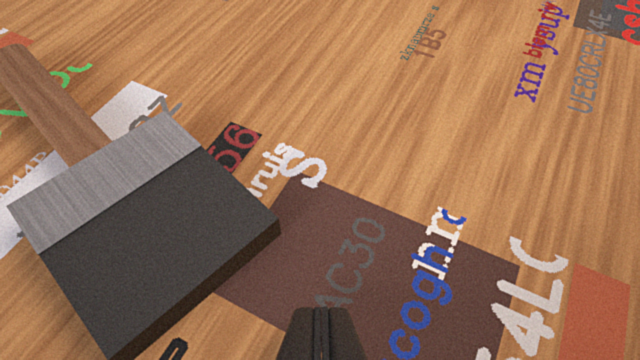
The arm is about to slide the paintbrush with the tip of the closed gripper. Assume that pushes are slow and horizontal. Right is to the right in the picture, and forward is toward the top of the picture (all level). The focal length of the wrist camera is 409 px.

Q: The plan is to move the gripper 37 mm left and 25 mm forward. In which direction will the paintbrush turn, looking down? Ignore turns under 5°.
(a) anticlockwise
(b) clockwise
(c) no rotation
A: c
